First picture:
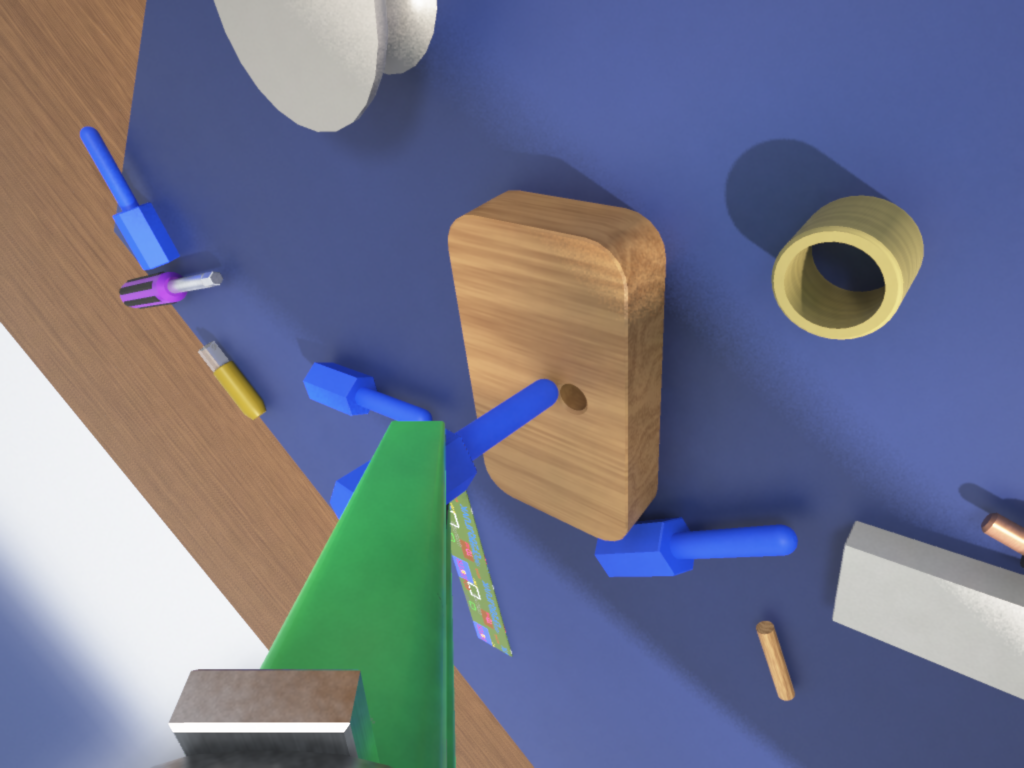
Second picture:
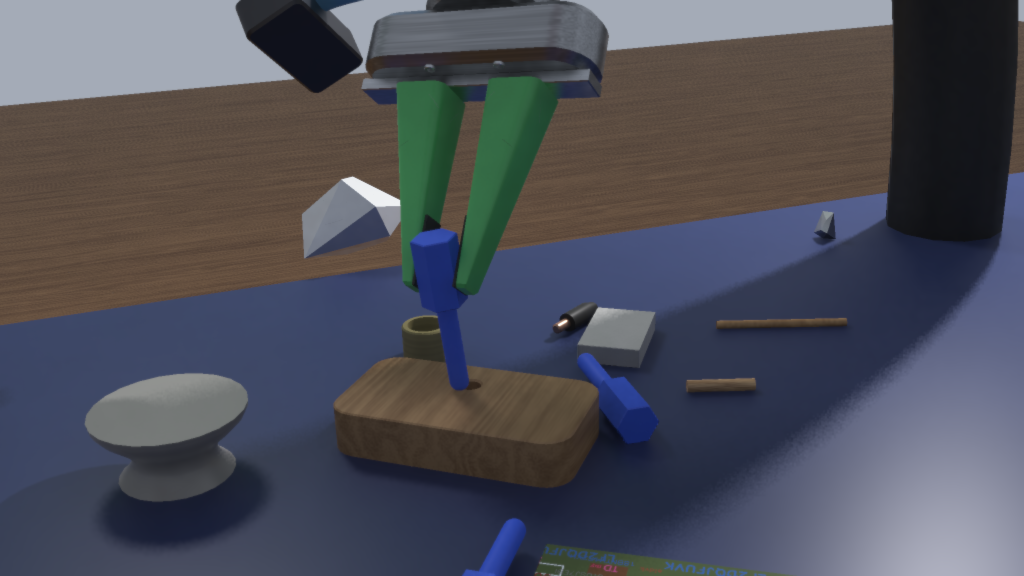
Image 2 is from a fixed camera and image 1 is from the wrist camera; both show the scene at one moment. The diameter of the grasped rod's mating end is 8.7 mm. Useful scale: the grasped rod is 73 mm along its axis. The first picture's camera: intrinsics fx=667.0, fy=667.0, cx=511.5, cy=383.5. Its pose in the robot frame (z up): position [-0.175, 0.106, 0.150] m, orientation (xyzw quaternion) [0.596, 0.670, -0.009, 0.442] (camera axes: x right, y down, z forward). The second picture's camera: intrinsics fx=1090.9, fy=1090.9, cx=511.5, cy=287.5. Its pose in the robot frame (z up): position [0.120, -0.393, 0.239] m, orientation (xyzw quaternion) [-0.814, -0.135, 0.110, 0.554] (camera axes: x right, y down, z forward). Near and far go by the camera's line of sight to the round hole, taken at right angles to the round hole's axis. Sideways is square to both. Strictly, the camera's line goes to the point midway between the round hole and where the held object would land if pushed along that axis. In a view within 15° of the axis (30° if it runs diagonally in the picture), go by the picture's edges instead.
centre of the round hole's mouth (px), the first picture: (571, 398)
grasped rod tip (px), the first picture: (552, 387)
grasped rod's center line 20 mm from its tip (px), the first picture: (508, 417)
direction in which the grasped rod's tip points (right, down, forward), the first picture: [0.67, -0.42, 0.62]
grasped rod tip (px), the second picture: (460, 389)
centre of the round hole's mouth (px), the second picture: (470, 384)
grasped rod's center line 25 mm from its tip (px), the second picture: (451, 339)
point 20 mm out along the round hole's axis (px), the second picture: (468, 343)
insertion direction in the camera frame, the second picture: [0.03, 0.93, 0.36]
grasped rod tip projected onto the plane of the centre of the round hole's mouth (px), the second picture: (460, 389)
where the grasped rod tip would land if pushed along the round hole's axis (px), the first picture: (553, 386)

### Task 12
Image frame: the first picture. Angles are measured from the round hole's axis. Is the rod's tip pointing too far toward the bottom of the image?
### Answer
Yes

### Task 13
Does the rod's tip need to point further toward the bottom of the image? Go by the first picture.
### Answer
No

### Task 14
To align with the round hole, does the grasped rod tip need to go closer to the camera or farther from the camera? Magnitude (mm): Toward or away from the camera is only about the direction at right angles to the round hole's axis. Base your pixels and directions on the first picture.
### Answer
2 mm closer

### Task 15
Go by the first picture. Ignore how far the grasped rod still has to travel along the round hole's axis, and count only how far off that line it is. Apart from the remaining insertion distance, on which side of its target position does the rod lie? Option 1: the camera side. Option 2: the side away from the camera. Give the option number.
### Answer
2

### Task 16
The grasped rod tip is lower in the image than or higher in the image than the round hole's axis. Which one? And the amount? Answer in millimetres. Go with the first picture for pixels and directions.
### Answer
6 mm higher

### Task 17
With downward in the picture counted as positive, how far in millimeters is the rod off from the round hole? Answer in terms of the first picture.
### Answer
-6 mm
